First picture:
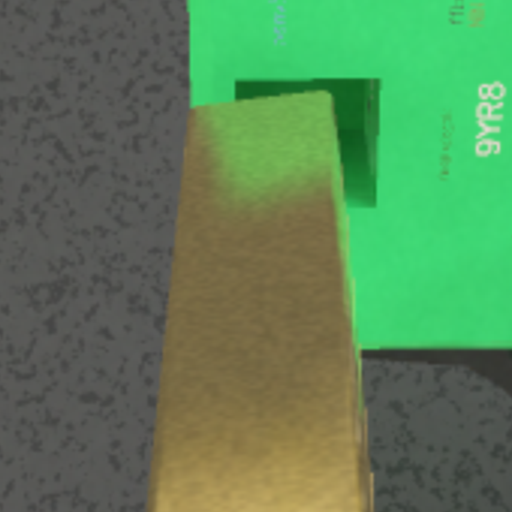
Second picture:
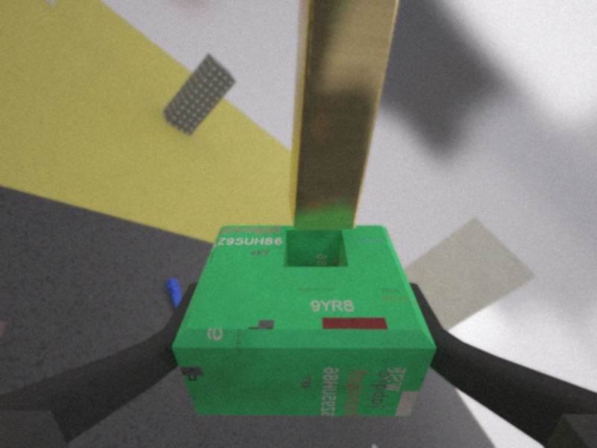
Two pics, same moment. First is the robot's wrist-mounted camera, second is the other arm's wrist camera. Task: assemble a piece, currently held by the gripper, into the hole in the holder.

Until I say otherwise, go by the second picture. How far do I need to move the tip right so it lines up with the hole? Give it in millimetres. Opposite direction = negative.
-1
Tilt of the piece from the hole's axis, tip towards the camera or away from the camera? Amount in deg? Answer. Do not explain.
towards, 1°
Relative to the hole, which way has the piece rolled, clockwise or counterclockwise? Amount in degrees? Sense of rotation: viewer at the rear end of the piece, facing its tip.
counterclockwise, 7°
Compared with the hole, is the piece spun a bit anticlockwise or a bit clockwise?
anticlockwise
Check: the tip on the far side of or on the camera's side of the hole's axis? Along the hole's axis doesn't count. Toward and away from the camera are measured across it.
far side
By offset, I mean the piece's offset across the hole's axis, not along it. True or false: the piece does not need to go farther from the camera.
True
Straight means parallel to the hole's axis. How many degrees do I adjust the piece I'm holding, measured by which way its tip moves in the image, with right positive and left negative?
4°
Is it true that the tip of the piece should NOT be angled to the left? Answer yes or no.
yes
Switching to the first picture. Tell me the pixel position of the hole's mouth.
(306, 144)
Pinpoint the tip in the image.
(268, 165)
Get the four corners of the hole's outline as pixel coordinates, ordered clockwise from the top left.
(234, 79), (380, 78), (376, 207), (235, 209)
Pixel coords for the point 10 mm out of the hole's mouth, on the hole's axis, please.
(310, 187)
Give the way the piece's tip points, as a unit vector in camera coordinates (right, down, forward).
[0.00, -0.44, 0.90]
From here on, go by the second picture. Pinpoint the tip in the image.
(320, 213)
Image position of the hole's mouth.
(314, 246)
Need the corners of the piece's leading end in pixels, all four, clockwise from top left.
(288, 199), (341, 199), (356, 229), (293, 229)
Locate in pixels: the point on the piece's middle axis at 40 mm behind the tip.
(341, 27)
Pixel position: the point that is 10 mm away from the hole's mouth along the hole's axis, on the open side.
(315, 213)
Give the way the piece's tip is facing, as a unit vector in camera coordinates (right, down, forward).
[-0.06, 0.85, 0.53]
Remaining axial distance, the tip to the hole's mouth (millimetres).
7 mm
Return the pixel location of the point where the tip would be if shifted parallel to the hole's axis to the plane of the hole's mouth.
(319, 237)
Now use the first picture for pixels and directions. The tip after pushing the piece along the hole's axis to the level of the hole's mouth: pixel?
(266, 134)
